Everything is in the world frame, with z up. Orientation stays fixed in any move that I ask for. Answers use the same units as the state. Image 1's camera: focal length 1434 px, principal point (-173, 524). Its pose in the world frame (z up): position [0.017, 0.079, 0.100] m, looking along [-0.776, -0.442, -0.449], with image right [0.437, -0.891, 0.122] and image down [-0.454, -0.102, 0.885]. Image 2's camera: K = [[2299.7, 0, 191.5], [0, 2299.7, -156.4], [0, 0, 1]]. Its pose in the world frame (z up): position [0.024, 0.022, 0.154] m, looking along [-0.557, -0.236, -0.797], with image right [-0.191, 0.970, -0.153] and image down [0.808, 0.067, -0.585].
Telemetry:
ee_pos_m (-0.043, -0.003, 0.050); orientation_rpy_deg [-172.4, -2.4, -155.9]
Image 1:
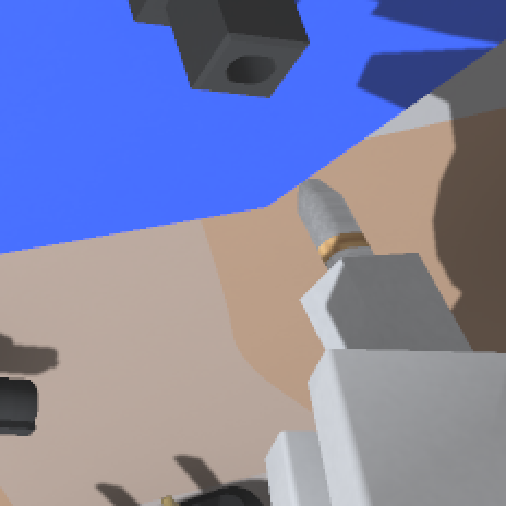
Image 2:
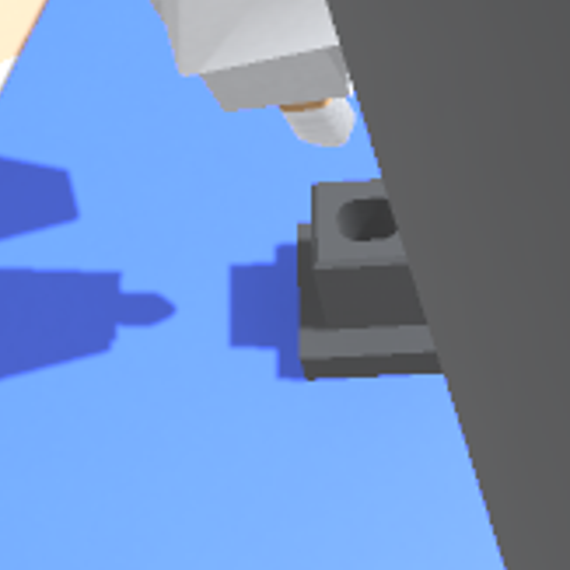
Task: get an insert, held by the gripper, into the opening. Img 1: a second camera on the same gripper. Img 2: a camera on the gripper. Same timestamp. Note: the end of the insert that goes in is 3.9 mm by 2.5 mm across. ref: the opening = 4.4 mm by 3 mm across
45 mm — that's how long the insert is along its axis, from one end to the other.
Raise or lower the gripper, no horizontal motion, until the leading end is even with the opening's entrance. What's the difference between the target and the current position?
(0.000, 0.000, -0.013)
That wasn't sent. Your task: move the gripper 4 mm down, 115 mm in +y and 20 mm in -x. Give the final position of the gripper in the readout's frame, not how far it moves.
(-0.063, 0.112, 0.046)
